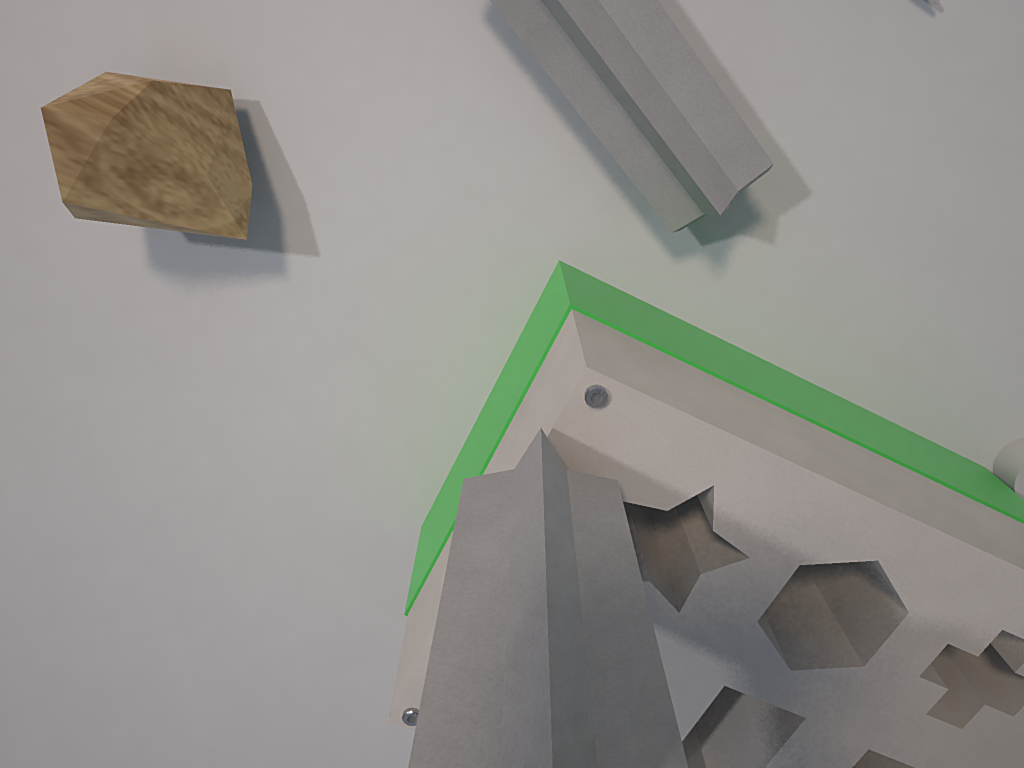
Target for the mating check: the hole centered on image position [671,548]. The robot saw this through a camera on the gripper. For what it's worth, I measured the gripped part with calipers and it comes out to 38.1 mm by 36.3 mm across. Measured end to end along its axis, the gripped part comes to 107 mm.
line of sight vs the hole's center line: 36°
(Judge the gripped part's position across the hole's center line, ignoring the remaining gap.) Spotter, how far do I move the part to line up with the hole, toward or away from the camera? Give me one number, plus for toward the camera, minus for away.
-24.5 mm
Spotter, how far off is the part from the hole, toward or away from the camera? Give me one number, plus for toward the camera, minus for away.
+24.5 mm
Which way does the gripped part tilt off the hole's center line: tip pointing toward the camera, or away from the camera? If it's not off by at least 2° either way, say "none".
away
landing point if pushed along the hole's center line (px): (539, 492)
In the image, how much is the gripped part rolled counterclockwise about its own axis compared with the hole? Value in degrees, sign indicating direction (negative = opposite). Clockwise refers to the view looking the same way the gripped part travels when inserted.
26
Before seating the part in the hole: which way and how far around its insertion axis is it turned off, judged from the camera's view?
counterclockwise 26°
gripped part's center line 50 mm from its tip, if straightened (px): (549, 634)
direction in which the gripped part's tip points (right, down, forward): [0.02, -0.32, 0.95]
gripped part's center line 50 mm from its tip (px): (542, 620)
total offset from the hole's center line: 39.2 mm
